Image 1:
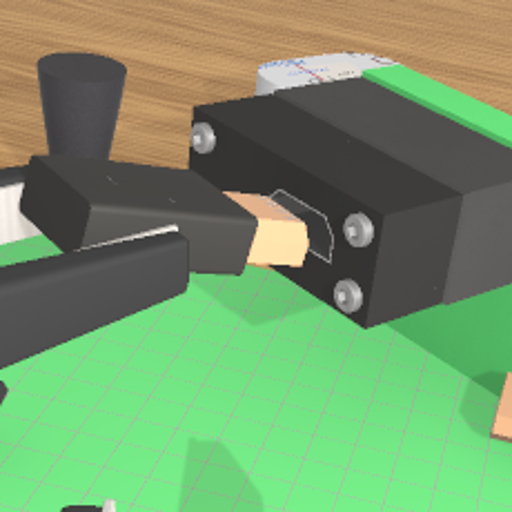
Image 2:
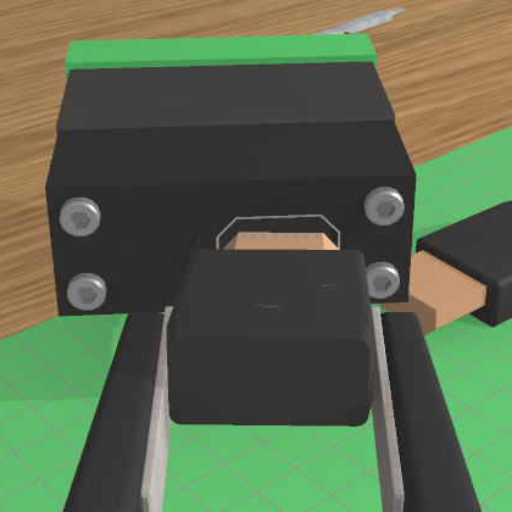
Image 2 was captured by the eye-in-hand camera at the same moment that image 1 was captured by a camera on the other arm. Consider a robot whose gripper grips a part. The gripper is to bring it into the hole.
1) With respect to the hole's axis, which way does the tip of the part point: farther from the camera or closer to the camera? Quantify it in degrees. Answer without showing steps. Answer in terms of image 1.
2° farther

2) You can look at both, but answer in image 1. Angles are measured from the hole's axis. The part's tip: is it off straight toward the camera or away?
Away, by 2°.

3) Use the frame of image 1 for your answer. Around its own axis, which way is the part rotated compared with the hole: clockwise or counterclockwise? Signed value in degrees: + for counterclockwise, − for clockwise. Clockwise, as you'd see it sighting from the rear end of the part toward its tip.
0

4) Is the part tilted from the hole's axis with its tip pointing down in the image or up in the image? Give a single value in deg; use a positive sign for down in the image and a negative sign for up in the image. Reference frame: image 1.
+15

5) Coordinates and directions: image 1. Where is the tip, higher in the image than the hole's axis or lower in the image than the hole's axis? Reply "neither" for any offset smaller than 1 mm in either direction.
neither

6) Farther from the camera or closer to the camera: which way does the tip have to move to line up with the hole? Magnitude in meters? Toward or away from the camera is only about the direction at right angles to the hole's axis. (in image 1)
0.0001 m closer

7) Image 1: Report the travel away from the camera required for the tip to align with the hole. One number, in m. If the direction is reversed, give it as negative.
-0.0001
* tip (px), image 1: (280, 227)
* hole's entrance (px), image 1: (299, 222)
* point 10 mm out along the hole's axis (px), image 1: (263, 231)
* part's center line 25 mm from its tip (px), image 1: (181, 218)
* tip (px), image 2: (281, 255)
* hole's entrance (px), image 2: (278, 239)
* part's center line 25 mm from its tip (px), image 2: (276, 305)
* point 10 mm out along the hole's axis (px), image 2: (283, 269)
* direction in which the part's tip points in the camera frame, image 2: [0.04, -0.23, 0.97]
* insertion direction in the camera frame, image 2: [-0.07, -0.45, 0.89]
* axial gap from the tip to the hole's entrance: 0.0052 m
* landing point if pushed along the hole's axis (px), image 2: (278, 240)
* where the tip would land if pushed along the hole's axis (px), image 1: (299, 222)

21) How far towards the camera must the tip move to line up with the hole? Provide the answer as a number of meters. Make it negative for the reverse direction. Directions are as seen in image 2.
+0.0001
